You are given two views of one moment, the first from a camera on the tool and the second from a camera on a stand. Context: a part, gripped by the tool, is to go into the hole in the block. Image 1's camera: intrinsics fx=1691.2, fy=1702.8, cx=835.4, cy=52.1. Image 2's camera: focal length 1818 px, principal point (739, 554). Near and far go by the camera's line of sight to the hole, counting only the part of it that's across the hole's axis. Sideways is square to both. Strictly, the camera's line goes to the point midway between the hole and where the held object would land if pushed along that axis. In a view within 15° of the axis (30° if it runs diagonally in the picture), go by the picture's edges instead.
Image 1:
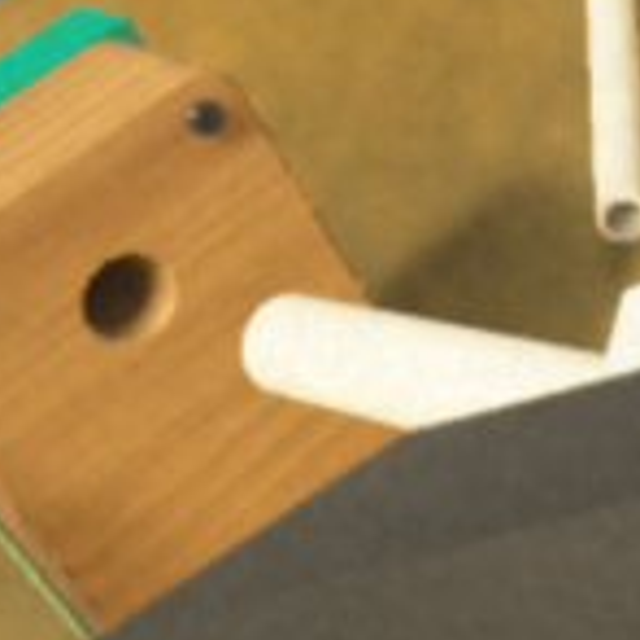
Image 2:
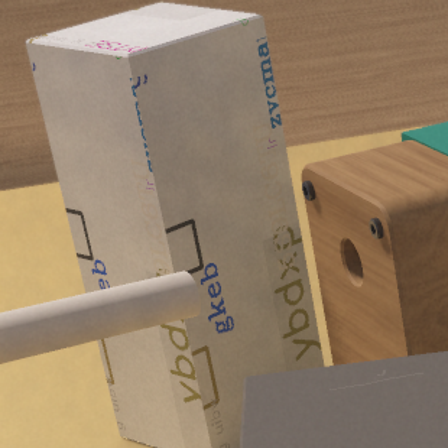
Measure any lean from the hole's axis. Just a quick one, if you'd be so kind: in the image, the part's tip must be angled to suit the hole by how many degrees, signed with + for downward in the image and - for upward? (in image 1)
-7°
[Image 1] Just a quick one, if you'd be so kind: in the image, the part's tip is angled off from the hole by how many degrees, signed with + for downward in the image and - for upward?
+7°
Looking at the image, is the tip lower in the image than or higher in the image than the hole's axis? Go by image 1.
Higher
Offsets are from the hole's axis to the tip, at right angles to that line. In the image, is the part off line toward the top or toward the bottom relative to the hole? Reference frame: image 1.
Toward the top
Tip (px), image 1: (288, 343)
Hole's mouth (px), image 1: (129, 297)
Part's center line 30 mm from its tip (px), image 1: (481, 389)
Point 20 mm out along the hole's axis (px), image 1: (210, 342)
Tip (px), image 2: (189, 293)
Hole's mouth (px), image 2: (351, 262)
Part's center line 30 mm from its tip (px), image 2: (44, 328)
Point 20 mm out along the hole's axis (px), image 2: (262, 285)
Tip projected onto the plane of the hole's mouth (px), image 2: (354, 250)
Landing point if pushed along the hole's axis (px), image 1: (131, 261)
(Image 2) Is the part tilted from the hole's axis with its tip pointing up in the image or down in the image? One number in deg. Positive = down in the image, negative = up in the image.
1
